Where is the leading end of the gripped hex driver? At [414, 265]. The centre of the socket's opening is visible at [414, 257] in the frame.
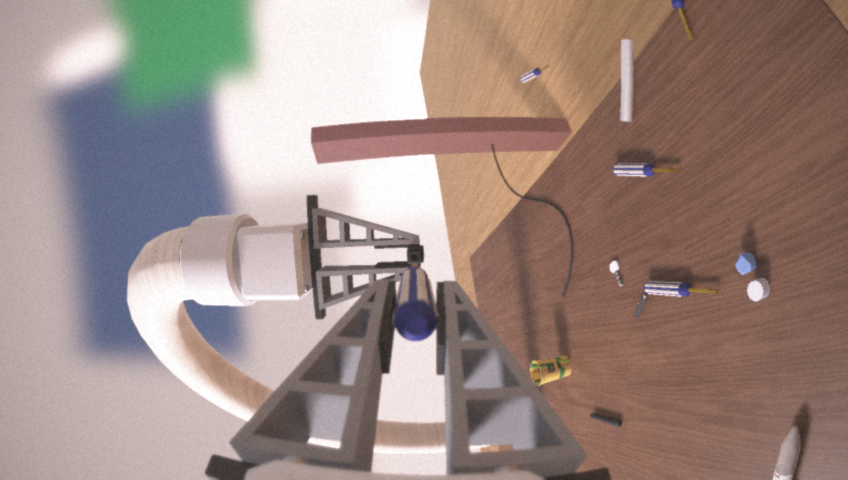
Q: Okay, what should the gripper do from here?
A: Swing the gripped hex driver's tail end 2° to the left, pivoting on its tip. Twist it 3° anticlockwise, as seen from its tail end. Move the gripped hex driver 1.0 mm to the left and 0.5 mm toward the top of the picture. Then guide it straight in.
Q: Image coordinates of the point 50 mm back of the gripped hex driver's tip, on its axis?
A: [414, 286]
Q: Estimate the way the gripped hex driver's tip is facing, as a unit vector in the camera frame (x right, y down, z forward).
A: [-0.03, -0.10, 0.99]
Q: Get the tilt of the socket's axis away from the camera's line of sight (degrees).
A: 9°
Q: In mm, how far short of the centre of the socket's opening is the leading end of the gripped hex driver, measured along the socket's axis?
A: Hard to tell from nearly end-on: about 23 to 46 mm. A side view would help.
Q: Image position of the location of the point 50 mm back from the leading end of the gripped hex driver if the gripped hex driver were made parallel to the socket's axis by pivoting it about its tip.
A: [409, 286]
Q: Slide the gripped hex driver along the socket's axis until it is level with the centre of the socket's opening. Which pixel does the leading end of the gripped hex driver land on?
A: [416, 258]
